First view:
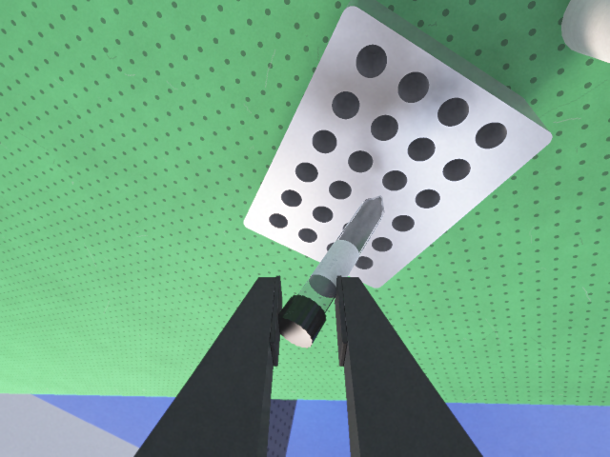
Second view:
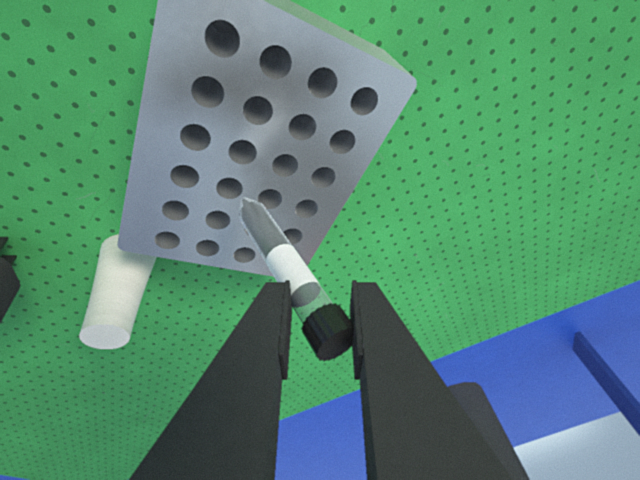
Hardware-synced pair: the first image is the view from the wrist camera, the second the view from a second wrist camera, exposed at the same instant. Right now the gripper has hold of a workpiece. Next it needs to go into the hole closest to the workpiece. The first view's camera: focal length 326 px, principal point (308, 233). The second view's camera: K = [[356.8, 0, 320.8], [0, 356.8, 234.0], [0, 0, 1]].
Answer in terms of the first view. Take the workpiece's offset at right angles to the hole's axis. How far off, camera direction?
1.0 mm too far from the camera.

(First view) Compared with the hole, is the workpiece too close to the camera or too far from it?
Too far

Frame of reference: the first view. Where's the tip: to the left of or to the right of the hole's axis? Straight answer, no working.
left

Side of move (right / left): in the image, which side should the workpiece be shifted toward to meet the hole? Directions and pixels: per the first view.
Right

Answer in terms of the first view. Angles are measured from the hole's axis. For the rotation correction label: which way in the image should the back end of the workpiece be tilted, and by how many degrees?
Right, 18.0°

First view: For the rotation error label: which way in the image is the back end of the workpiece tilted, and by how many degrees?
Left, 18.0°
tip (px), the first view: (380, 198)
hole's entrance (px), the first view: (394, 180)
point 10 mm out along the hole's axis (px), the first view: (394, 194)
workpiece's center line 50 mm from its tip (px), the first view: (324, 283)
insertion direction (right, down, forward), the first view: [0.19, -0.67, 0.72]
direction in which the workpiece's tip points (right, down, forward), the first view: [0.48, -0.60, 0.64]
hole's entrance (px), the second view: (229, 188)
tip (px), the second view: (243, 200)
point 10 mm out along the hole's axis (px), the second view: (229, 203)
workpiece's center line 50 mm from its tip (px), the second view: (303, 291)
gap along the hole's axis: 11.2 mm
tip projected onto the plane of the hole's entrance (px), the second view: (242, 183)
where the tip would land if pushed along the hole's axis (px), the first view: (380, 182)
